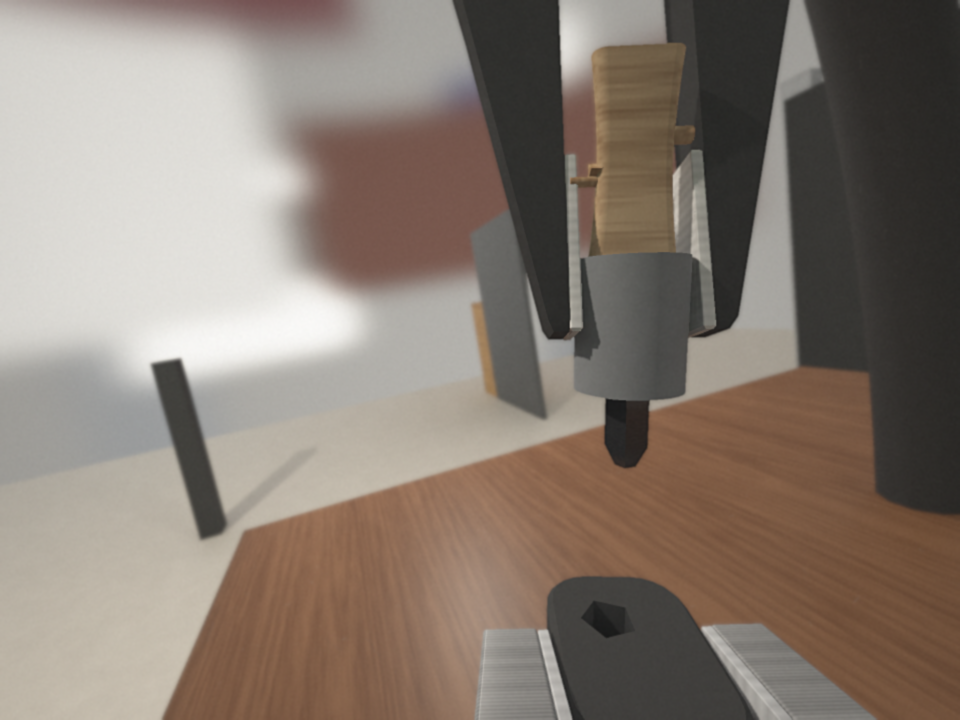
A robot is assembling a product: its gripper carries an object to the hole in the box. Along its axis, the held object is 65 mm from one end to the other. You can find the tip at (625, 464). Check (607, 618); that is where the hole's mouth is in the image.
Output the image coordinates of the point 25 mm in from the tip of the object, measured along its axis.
(629, 318)

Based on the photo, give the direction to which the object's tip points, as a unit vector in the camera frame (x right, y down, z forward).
[0.02, 0.99, 0.14]

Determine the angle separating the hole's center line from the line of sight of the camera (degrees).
52

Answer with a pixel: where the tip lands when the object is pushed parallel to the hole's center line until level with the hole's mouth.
(621, 586)

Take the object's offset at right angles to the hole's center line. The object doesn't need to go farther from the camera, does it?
No, it doesn't.

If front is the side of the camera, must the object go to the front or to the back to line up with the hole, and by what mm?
To the front, 8.8 mm.

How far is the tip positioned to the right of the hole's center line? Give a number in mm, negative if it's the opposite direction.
+1.9

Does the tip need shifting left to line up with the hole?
yes

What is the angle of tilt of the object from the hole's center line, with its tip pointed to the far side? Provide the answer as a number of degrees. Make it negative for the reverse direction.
0

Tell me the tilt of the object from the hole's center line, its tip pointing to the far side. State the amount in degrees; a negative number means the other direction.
0
